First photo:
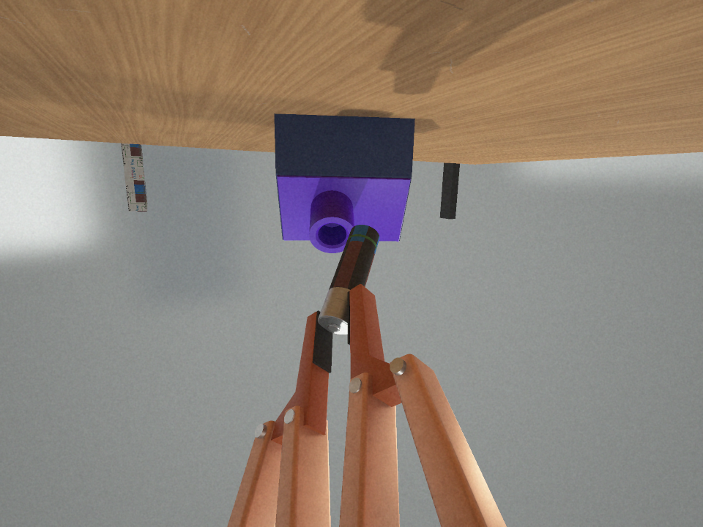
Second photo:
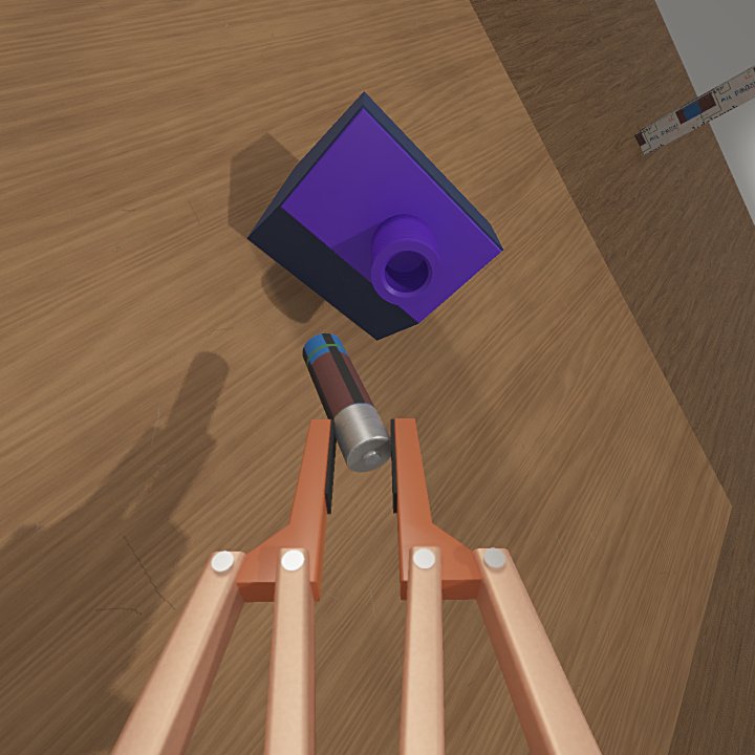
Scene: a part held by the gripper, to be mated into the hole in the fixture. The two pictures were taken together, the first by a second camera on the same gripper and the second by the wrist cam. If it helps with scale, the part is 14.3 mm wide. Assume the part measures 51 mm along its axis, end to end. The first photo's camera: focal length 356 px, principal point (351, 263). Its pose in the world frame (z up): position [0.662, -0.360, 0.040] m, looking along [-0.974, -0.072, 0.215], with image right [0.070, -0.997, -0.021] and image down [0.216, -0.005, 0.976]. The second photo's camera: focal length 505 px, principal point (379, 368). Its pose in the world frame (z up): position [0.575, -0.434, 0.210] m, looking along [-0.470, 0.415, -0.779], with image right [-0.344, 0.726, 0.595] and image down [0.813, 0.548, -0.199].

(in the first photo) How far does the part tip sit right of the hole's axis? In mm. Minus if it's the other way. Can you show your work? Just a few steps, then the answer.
Tip at (365, 234), hole at (332, 236)
Gap along the axis ≈ 35.0 mm
Pushed straight in, it lands at (360, 194)
Its miss has a component of 30.4 px right
Scale that way ≈ 1.74 px/mm
Offset = 30.4 / 1.74 = 17.5 mm
So: 17.5
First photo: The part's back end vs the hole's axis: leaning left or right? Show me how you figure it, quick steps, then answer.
Tip at (365, 234)
50 mm back along its center line: (334, 326)
If it were straight, that would be at (375, 318)
The difference has a component of 41.3 px left
At about 2.6 px/mm, that's 41.3 / 2.6 = 15.9 mm
Its back end leans asin(15.9 / 50) = 19° that way, so its tip points right
So: left
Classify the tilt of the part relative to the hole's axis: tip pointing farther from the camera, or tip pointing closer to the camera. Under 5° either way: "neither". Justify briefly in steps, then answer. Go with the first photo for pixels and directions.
If it were straight, the part would be seen about 39° from end-on
It's seen about 49° from end-on
Its back end leans 49 - 39 = 10° farther from the camera, so its tip points closer to the camera
So: closer
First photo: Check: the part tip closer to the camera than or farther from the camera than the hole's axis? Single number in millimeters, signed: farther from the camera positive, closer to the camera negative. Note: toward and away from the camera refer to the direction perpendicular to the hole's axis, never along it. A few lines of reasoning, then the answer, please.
The first photo: tip at (365, 234), hole at (332, 236)
The second photo: tip at (322, 349), hole at (406, 274)
Let g be the gap along the axis, d the offset away from the first photo's camera, and s the offset to the right in the first photo
s ≈ 17.5 mm
In the first photo it looks -0.4 mm out along the axis: 0.63 g + 0.78 d - 0.05 s = -0.4
In the second photo it looks 21.5 mm out along the axis: 0.44 g - 0.62 d - 0.65 s = 21.5
Solving: g = 35.3 mm, d = -27.9 mm
So: -27.9
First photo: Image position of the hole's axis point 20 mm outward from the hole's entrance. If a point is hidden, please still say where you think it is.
(332, 258)
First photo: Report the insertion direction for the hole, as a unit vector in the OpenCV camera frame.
[-0.05, -0.69, 0.73]
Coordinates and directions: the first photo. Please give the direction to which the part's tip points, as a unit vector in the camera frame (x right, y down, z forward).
[0.27, -0.77, 0.58]
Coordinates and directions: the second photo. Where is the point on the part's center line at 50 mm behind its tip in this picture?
(370, 456)
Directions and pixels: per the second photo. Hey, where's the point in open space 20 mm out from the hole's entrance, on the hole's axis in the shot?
(409, 299)
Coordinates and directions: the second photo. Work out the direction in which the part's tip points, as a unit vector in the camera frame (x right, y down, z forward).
[-0.35, -0.62, 0.70]
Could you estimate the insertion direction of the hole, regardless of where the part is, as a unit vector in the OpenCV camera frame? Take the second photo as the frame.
[-0.01, -0.60, 0.80]
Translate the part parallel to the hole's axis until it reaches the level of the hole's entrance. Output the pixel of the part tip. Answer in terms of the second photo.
(329, 300)
